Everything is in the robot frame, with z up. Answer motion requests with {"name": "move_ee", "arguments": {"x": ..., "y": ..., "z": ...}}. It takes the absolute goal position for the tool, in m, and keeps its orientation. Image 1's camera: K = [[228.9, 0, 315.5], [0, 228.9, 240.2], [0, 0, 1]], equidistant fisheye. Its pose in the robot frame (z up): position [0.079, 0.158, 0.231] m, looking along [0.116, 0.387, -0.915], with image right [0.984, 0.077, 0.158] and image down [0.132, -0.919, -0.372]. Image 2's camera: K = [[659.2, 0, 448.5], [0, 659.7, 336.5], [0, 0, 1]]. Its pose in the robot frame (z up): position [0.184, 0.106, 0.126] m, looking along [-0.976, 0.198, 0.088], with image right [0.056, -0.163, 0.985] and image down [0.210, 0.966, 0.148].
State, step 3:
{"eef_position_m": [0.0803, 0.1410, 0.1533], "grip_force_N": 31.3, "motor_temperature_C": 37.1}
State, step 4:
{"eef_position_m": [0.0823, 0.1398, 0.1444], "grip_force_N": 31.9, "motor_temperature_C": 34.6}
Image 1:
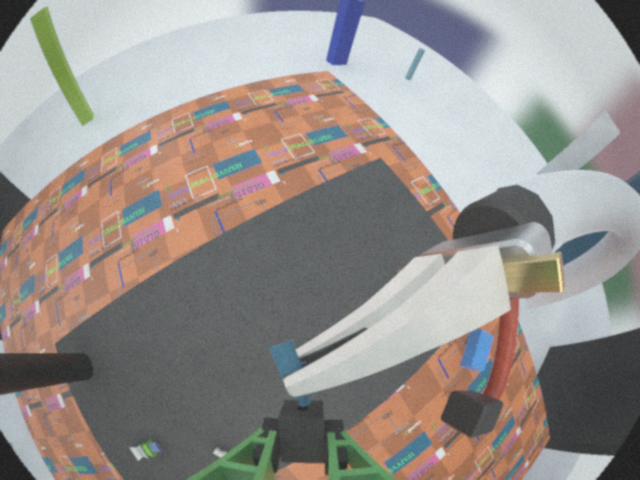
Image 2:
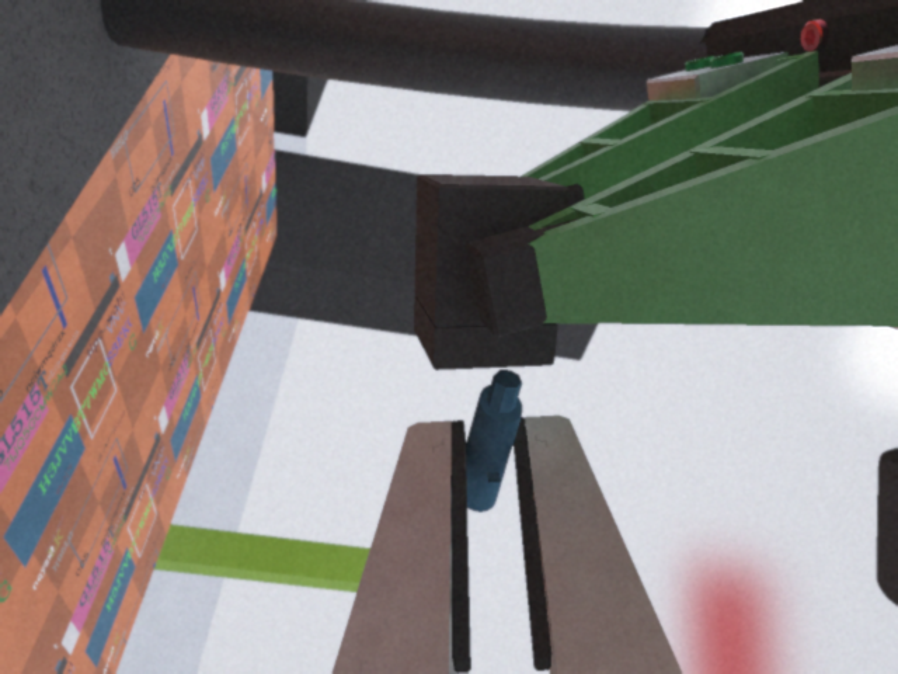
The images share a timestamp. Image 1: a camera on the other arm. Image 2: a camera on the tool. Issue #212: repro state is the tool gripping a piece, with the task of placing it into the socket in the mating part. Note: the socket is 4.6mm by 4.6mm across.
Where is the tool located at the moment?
[0.0823, 0.1398, 0.1444]
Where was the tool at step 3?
[0.0803, 0.1410, 0.1533]
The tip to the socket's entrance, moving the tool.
{"name": "move_ee", "arguments": {"x": 0.0818, "y": 0.1362, "z": 0.1395}}
